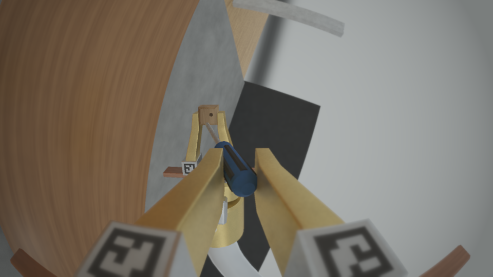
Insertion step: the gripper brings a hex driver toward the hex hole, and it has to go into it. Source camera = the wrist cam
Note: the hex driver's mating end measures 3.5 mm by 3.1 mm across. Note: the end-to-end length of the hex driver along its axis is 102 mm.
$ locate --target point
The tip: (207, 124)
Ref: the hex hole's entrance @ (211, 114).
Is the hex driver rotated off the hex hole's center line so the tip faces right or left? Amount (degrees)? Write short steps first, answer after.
Tip at (207, 124)
50 mm back along its center line: (218, 143)
If it were straight, that would be at (193, 144)
The difference has a component of 24.2 px right
At about 1.58 px/mm, that's 24.2 / 1.58 = 15.3 mm
Its tail end leans asin(15.3 / 50) = 18° that way, so its tip points left
Final answer: 18° left
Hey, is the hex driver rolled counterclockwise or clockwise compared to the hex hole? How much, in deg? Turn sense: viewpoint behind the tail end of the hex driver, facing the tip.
Can't tell exactly from this view: somewhere between 46° clockwise and 20° counterclockwise. A closer look or another angle would help.
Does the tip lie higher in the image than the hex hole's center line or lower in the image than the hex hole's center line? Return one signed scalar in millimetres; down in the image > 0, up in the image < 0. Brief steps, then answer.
Tip at (207, 124), hex hole at (211, 114)
Gap along the axis ≈ 23.5 mm
Pushed straight in, it lands at (210, 118)
Its miss has a component of 3.3 px down in the image
Scale that way ≈ 0.99 px/mm
Offset = 3.3 / 0.99 = 3.3 mm
Final answer: +3.3
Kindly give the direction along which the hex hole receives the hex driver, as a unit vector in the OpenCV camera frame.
[-0.04, -0.33, 0.94]
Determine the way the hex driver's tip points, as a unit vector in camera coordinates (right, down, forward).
[-0.34, -0.31, 0.89]
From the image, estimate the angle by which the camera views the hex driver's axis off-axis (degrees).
16
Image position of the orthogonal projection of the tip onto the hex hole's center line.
(207, 120)
